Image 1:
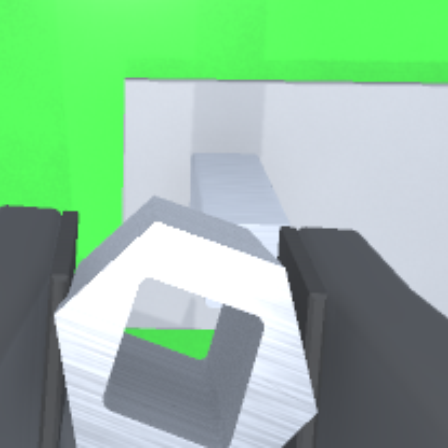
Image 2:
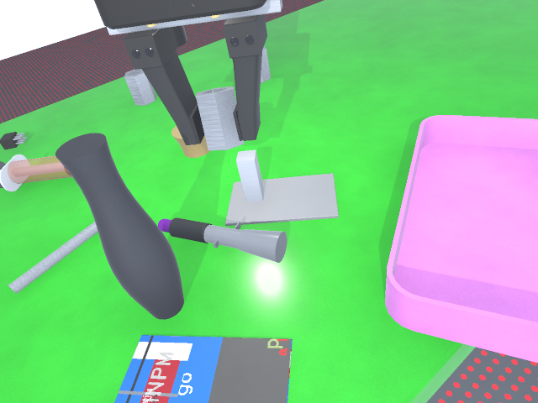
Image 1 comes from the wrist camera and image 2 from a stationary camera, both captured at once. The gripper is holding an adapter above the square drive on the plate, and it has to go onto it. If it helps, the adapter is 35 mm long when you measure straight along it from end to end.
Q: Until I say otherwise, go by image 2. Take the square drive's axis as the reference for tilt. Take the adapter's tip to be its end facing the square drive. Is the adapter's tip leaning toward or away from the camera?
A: It's leaning toward the camera.
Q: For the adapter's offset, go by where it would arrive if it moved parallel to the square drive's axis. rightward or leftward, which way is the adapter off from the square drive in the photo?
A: leftward
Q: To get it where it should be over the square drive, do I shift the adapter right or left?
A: right
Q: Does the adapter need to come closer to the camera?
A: Yes.
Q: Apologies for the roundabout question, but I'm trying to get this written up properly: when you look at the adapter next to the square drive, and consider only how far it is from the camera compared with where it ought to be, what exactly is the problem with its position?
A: It's too far from the camera
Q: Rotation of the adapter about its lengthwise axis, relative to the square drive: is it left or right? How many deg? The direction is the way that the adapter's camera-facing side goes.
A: Left, 18°
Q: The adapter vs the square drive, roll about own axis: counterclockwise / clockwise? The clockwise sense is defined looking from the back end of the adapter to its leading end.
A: Clockwise
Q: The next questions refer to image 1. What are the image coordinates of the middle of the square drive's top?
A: [249, 266]
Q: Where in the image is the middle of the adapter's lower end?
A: [173, 296]
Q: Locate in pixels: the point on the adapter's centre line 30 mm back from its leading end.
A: [182, 349]
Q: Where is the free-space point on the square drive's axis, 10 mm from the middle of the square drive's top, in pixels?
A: [258, 297]
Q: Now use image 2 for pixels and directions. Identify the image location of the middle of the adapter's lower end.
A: [226, 144]
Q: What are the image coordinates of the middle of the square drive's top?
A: [246, 155]
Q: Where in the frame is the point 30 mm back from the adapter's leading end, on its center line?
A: [216, 99]
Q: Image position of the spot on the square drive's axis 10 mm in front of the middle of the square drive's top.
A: [243, 143]
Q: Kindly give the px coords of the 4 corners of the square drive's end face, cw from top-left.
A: [238, 151], [256, 149], [254, 160], [235, 161]
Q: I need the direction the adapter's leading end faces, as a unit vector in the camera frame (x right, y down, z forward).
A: [0.16, 0.90, 0.41]
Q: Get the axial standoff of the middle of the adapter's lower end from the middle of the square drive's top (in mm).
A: 10.2 mm
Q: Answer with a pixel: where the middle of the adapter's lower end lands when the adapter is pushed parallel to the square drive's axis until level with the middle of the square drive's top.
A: [229, 157]
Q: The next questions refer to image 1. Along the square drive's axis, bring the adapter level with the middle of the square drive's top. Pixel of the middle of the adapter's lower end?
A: [170, 265]
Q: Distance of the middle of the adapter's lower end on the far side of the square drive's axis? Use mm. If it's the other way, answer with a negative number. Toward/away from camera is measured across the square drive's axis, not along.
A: -2.5
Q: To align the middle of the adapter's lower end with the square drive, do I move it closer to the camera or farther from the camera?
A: Farther
